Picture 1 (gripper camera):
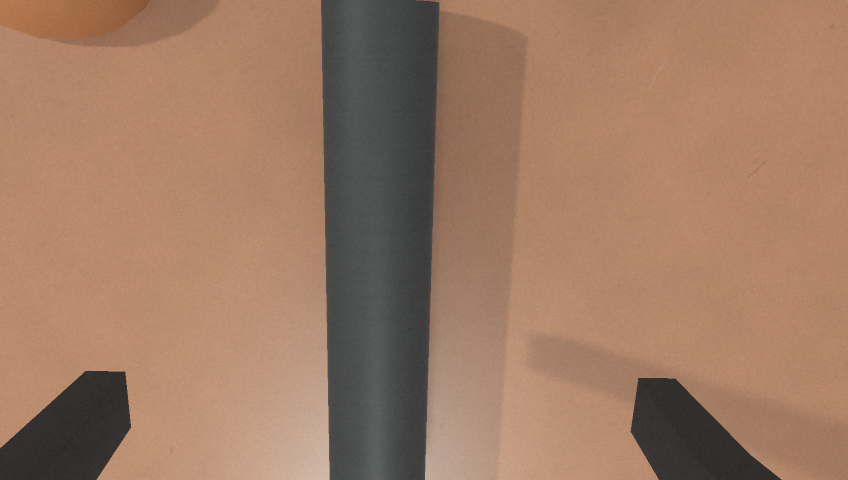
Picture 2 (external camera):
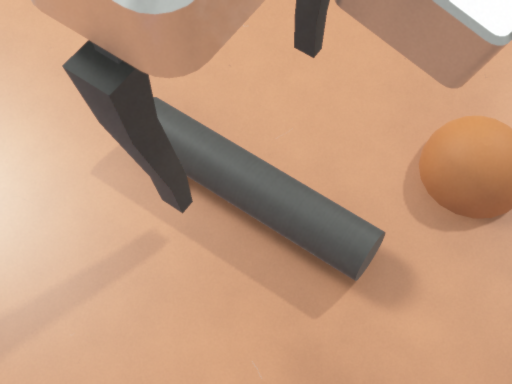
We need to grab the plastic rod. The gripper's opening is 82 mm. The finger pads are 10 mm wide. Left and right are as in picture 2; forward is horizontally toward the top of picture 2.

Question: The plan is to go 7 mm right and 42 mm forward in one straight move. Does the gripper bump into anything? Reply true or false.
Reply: false
